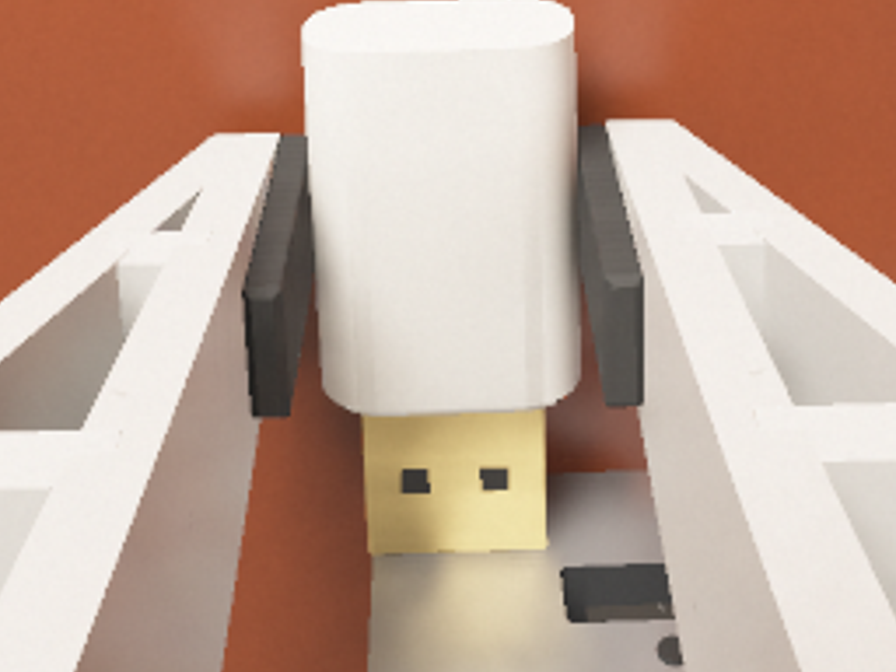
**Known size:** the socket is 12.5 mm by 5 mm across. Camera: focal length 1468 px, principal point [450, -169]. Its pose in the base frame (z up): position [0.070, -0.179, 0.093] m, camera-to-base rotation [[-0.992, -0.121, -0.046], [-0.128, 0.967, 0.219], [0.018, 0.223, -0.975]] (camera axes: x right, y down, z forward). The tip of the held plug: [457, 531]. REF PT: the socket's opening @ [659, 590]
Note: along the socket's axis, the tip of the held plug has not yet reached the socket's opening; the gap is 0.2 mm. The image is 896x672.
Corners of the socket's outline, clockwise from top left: [559, 567], [748, 559], [765, 615], [566, 623]
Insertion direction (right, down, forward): [0.03, 0.97, 0.22]
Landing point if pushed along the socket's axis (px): [457, 533]
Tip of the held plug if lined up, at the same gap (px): [659, 588]
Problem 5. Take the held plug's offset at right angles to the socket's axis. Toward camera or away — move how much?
5 mm toward the camera.
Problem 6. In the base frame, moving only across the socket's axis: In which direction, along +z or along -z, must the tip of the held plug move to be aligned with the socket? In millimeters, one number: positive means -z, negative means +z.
-6
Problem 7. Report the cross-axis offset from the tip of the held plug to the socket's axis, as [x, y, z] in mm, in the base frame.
[-12.7, -2.1, 6.1]
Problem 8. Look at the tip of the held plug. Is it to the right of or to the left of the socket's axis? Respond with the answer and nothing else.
Left
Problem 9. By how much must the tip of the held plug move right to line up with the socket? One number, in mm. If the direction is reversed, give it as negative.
13
